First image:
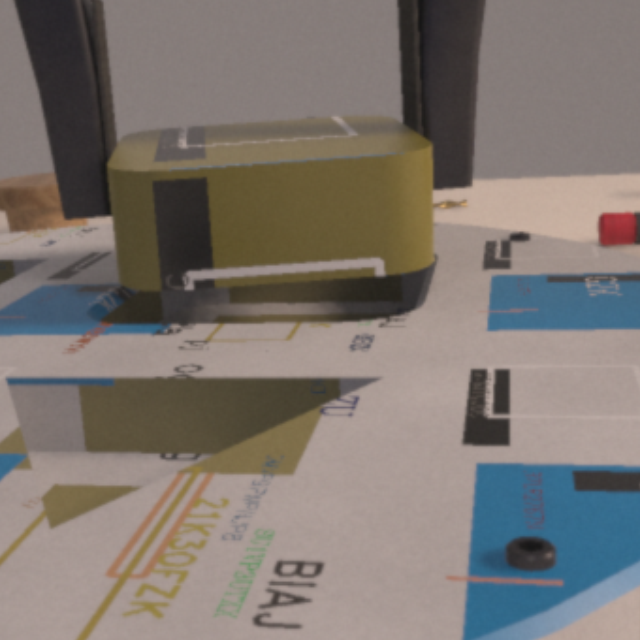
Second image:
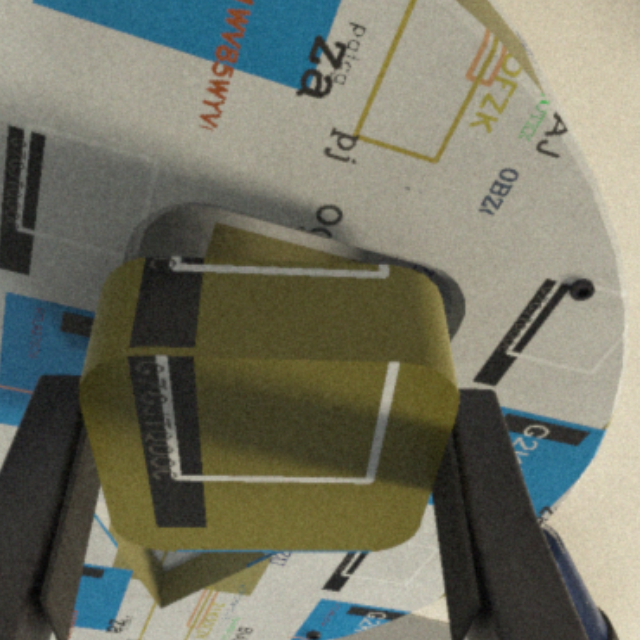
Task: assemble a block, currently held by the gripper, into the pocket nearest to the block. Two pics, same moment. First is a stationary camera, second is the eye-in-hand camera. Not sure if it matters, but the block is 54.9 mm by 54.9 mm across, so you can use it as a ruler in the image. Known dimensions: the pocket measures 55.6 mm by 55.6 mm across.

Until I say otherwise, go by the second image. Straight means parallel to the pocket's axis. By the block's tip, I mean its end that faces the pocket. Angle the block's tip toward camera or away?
away

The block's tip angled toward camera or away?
toward

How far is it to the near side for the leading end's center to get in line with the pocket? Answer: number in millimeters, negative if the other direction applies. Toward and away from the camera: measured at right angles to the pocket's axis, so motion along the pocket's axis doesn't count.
-2.0

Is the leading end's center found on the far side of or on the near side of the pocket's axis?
near side

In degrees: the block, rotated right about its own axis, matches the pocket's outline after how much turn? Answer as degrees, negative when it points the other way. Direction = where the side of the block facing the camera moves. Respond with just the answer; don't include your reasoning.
15.6

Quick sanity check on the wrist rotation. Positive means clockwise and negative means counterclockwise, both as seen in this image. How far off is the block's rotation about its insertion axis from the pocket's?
-15.6°
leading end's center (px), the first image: (269, 245)
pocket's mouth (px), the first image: (272, 281)
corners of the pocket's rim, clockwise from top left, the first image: (79, 322), (174, 254), (431, 247), (407, 318)
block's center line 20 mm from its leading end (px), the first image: (263, 139)
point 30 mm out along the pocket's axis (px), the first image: (261, 121)
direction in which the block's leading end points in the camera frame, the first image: [0.06, 0.96, 0.26]
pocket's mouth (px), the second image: (272, 357)
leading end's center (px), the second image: (272, 376)
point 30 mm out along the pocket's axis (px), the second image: (267, 492)
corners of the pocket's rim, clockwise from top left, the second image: (151, 197), (474, 286), (356, 469), (98, 418)
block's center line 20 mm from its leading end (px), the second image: (269, 470)
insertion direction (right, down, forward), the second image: [-0.03, -0.72, 0.69]
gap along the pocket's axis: 6.6 mm
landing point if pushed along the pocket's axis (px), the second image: (273, 350)
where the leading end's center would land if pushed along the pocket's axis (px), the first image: (272, 279)
